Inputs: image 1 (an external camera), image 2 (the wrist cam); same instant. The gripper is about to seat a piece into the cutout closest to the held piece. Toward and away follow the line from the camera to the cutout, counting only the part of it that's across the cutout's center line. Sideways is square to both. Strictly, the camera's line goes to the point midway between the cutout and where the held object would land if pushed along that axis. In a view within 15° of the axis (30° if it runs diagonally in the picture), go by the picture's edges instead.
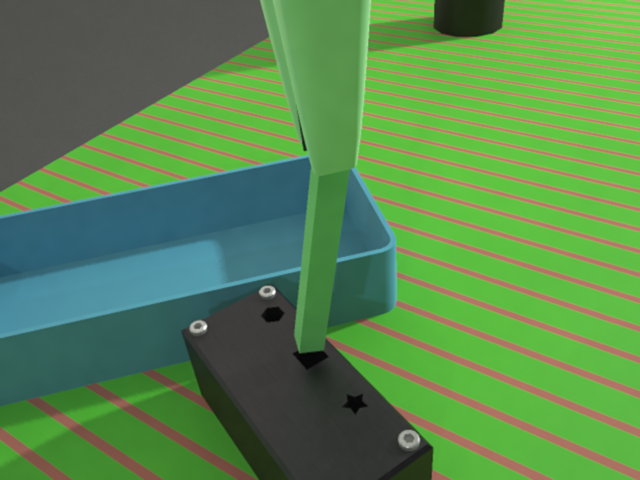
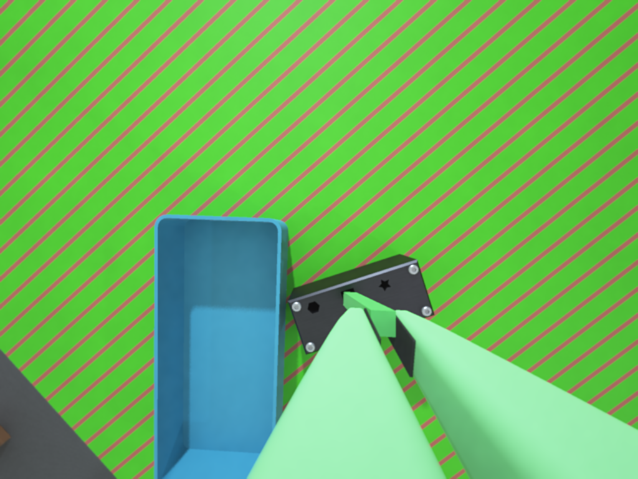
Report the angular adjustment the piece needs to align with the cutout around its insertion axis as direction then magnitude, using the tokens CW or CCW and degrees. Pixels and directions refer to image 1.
CCW 21
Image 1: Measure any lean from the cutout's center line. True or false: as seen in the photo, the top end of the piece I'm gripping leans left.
False
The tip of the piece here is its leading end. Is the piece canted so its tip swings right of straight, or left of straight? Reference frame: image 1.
Left
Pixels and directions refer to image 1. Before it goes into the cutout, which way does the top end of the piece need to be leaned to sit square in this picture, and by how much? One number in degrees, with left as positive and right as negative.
10°
